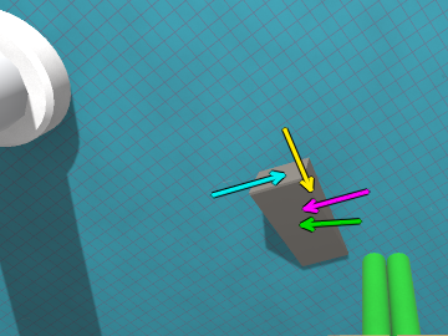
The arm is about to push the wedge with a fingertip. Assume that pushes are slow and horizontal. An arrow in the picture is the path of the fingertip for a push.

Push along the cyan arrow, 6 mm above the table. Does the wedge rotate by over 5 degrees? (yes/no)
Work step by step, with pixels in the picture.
The push goes from (213, 195) to (282, 175).
In the picture, it goes mostly right.
The center of mass is at (298, 208).
The push's line passes above the center of mass.
Pushing right, above the center of mass, turns it clockwise.
Answer: yes
